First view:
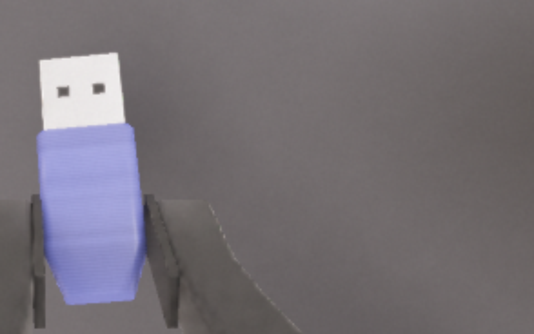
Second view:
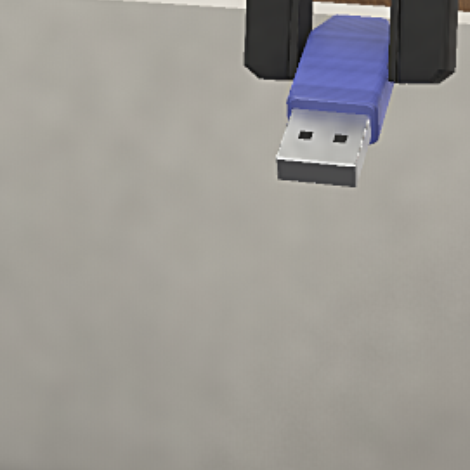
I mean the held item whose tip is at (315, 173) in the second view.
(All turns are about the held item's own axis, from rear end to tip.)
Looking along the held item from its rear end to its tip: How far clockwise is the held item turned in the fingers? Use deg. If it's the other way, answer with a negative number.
-7

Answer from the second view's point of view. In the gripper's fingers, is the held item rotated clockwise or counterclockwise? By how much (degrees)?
Clockwise, 7 degrees

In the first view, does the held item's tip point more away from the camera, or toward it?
Away

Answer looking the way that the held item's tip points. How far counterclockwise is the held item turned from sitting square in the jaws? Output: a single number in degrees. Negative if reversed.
+7
